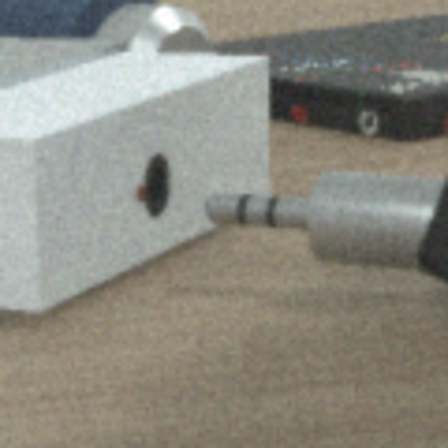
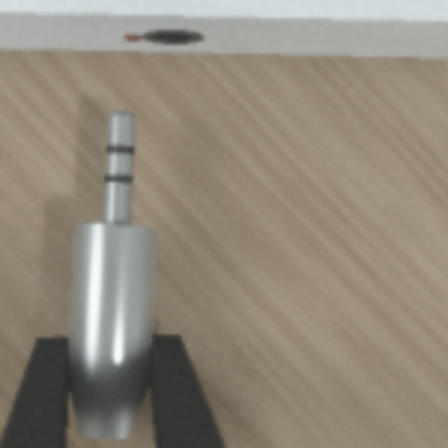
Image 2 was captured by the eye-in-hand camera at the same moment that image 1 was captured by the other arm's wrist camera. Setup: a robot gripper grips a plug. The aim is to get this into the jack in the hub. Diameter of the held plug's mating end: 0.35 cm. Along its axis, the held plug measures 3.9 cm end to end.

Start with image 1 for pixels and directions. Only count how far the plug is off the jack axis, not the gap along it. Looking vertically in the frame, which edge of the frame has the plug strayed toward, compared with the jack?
The bottom edge
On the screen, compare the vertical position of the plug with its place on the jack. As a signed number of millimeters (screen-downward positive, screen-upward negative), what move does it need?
-2.1 mm
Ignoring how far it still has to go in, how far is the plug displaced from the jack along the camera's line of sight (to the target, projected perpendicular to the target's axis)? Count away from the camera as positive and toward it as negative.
-5.5 mm
